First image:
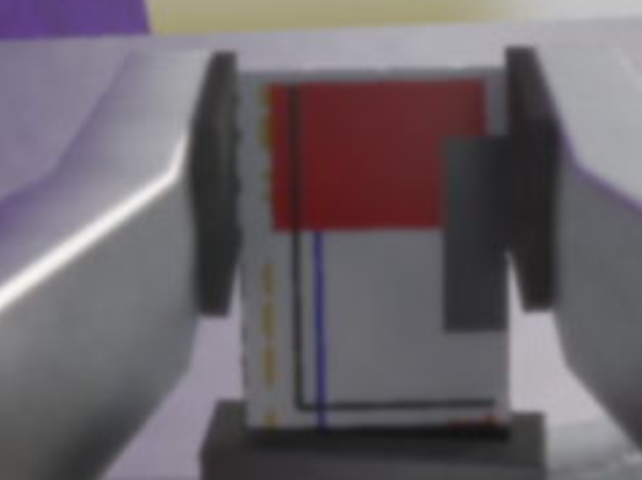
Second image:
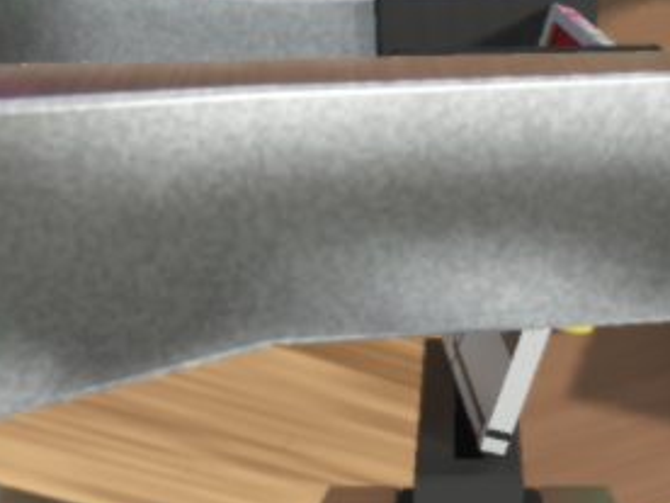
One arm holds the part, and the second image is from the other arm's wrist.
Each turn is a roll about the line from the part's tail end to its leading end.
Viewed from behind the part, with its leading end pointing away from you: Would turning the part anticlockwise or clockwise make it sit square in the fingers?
Clockwise

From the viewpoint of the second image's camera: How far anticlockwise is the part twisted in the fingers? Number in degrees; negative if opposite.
3
